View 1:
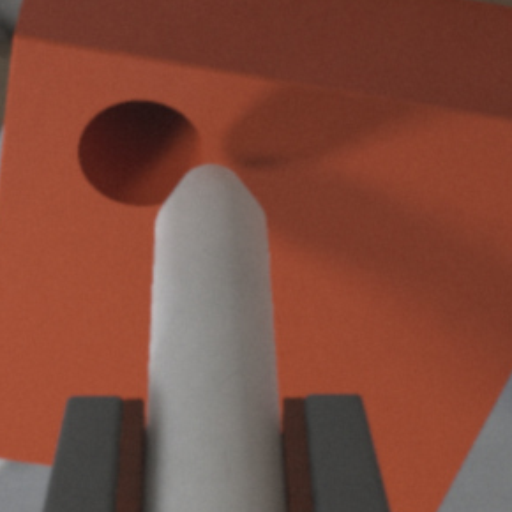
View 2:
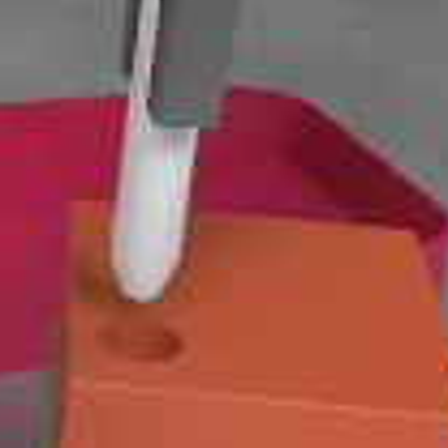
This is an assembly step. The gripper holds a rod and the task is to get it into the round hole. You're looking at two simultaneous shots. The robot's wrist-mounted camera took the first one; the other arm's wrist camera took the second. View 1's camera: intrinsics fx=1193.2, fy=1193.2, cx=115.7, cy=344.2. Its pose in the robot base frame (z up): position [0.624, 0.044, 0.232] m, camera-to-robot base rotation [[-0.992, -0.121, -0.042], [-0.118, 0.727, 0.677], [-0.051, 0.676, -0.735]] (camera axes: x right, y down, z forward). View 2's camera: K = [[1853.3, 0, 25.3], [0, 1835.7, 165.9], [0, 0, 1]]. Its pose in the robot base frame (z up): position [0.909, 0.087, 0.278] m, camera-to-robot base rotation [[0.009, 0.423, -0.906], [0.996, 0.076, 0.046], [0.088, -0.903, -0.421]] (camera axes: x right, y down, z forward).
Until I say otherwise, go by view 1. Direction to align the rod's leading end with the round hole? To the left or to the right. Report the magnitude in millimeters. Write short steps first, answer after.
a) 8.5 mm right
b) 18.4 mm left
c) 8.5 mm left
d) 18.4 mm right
Leading end at (210, 190), round hole at (140, 155)
Gap along the axis ≈ 5.8 mm
Pushed straight in, it lands at (210, 162)
Its miss has a component of 69.9 px to the right
Scale that way ≈ 8.24 px/mm
Offset = 69.9 / 8.24 = 8.5 mm
So: c

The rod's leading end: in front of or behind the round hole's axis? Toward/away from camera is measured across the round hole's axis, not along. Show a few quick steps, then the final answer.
View 1: leading end at (210, 190), round hole at (140, 155)
View 2: leading end at (140, 290), round hole at (141, 340)
Let g be the gap along the axis, d the offset away from view 1's camera, and s the offset to the right in view 1
s ≈ 8.5 mm
In view 1 it looks 3.6 mm out along the axis: 0.55 g + 0.83 d - 0.04 s = 3.6
In view 2 it looks 9.2 mm out along the axis: 0.87 g + 0.13 d + 0.48 s = 9.2
Solving: g = 5.7 mm, d = 0.9 mm
So: Behind

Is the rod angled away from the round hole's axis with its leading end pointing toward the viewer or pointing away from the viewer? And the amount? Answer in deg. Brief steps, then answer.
If it were straight, the rod would be seen about 35° from end-on
It's seen about 35° from end-on
Its tail end leans 35 - 35 = 0°
So: 0°

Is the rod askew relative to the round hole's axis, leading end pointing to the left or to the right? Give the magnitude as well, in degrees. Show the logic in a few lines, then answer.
Leading end at (210, 190)
30 mm back along its center line: (212, 365)
If it were straight, that would be at (212, 365)
The difference has a component of 0.0 px to the left
At about 10.08 px/mm, that's 0.0 / 10.08 = 0.0 mm
Its tail end leans asin(0.0 / 30) = 0° that way
So: 0°
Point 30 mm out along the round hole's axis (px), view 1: (130, 318)
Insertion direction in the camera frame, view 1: [0.05, -0.68, 0.73]
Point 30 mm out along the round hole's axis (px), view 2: (160, 194)
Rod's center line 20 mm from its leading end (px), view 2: (152, 194)
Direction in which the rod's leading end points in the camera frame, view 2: [-0.09, 0.90, 0.42]
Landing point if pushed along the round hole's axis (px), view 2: (136, 317)
